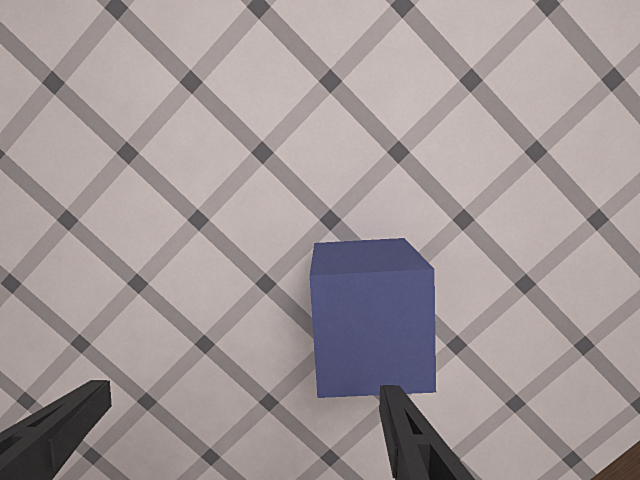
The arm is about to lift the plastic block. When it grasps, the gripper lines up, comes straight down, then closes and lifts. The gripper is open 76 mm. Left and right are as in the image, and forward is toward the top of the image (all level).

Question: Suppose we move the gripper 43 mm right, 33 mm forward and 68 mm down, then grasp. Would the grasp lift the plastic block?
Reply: No.
